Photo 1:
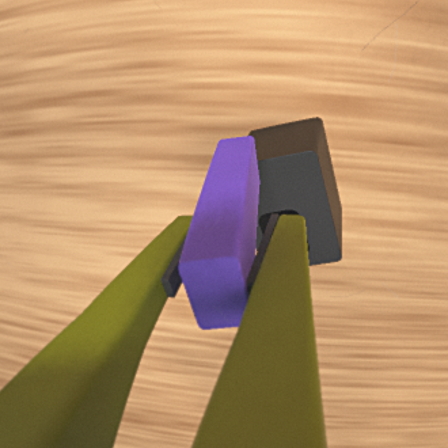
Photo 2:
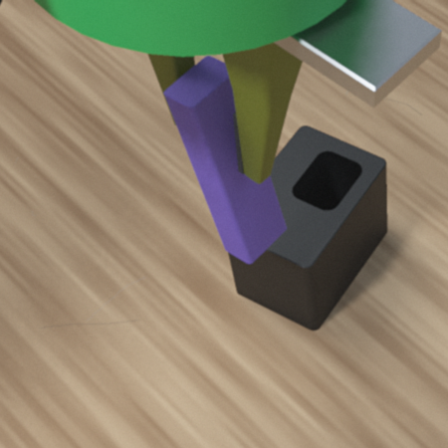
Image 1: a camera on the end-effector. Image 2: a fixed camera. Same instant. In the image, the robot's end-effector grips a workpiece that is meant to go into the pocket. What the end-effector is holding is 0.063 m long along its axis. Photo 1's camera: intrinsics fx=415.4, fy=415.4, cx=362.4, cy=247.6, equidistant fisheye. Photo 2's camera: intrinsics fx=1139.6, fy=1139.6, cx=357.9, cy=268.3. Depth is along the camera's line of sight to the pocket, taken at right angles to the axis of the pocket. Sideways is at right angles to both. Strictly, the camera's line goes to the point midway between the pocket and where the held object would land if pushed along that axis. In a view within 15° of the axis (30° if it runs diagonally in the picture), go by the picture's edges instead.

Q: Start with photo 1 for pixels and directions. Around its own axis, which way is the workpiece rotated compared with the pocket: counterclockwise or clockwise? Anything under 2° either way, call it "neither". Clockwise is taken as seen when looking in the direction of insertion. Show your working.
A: Across its leading end, its midline runs from (221, 164) to (257, 160)
Matched to the pocket, that would run from (222, 167) to (256, 157)
So it's rolled about 9° clockwise
Answer: Clockwise
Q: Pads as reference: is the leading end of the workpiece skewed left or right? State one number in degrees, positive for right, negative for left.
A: -13
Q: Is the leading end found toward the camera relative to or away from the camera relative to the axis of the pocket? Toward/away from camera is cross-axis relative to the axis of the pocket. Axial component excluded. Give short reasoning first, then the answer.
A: Photo 1: leading end at (239, 162), pocket at (284, 235)
Photo 2: leading end at (256, 238), pocket at (327, 180)
Let g be the gap along the axis, d the offset away from photo 1's camera, and s the offset to the right in photo 1
s ≈ -22.9 mm
In photo 1 it looks -19.5 mm out along the axis: 0.58 g + 0.81 d + 0.1 s = -19.5
In photo 2 it looks -22.6 mm across the axis (right is positive): 0.92 d - 0.39 s = -22.6
Solving: g = 18.2 mm, d = -34.3 mm
Answer: Toward
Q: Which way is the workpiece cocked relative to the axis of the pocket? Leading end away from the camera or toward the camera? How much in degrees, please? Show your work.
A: Leading end at (239, 162)
50 mm back along its center line: (222, 255)
If it were straight, that would be at (191, 262)
The difference has a component of 13.7 px toward the camera
At about 3.56 px/mm, that's 13.7 / 3.56 = 3.8 mm
Its rear end leans asin(3.8 / 50) = 4° that way, so its leading end points away from the camera
Answer: 4° away
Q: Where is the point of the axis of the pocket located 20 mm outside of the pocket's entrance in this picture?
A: (278, 267)
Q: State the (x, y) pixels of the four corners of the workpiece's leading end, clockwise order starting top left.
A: (217, 139), (253, 135), (260, 184), (226, 188)
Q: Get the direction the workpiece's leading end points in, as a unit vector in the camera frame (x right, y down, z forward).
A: [-0.18, -0.56, 0.80]
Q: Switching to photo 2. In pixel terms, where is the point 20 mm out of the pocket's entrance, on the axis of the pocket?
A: (323, 140)
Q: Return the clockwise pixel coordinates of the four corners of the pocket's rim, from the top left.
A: (323, 147), (367, 166), (331, 214), (287, 194)
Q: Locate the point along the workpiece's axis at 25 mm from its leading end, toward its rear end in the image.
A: (235, 181)
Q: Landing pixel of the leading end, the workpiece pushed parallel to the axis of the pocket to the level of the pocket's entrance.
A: (262, 273)
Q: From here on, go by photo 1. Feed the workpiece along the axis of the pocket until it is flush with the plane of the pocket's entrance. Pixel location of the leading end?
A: (250, 141)
